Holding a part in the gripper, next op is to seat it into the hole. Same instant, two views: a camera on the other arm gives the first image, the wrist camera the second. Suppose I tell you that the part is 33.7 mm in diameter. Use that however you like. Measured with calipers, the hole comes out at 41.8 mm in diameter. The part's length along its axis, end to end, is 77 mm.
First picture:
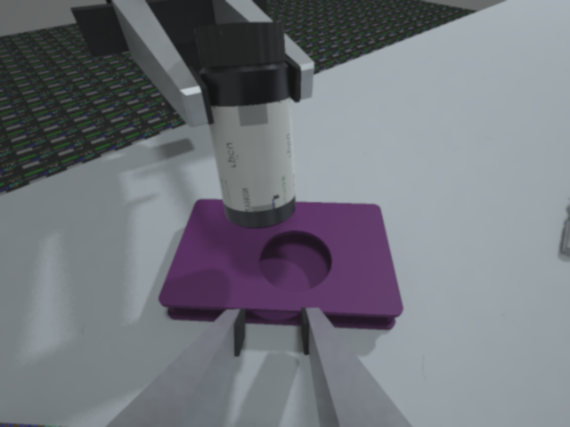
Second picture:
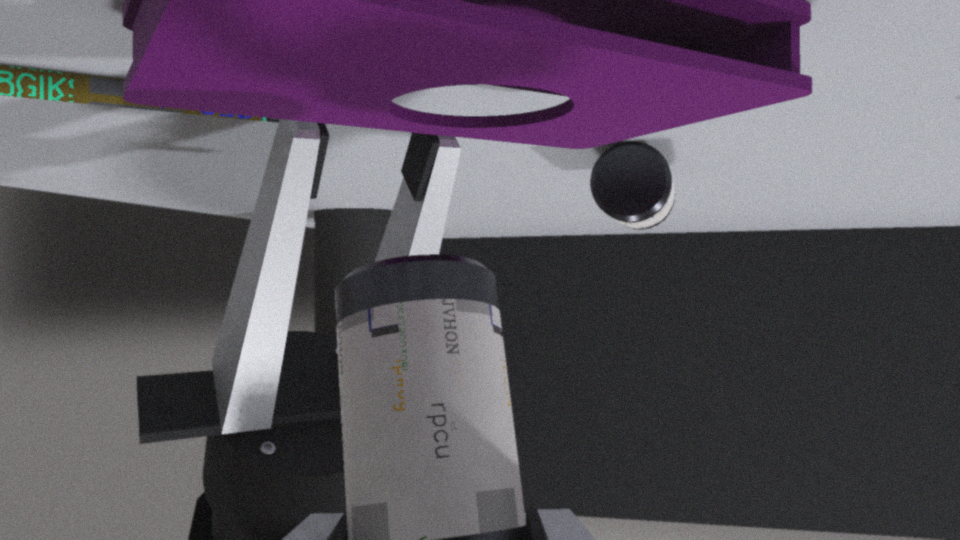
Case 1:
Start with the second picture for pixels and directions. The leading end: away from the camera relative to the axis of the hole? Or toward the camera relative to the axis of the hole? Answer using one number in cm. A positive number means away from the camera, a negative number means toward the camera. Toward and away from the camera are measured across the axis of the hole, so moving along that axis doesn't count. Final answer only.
-0.78

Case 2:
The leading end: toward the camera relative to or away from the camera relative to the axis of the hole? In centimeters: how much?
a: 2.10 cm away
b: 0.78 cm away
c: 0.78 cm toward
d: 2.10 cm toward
c

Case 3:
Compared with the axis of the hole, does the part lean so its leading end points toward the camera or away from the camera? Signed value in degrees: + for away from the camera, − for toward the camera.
17

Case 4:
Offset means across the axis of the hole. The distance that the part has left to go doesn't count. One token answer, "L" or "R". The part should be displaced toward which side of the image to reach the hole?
R
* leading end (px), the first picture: [261, 212]
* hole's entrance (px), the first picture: [295, 258]
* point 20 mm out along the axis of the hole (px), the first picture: [295, 236]
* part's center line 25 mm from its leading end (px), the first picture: [255, 162]
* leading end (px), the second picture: [415, 277]
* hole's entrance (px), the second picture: [480, 109]
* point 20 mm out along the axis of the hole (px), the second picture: [481, 198]
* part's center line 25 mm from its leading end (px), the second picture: [425, 395]
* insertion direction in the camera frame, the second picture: [-0.01, -1.00, 0.01]
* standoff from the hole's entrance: 3.77 cm
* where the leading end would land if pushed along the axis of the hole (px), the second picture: [413, 100]
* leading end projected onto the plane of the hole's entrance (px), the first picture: [266, 257]

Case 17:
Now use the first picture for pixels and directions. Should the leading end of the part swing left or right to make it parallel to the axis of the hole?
left

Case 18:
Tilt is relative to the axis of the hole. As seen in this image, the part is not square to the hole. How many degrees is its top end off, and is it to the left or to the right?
2 degrees, to the left

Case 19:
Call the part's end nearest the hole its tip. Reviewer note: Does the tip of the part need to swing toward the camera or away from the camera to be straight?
The tip needs to swing 18° away from the camera.
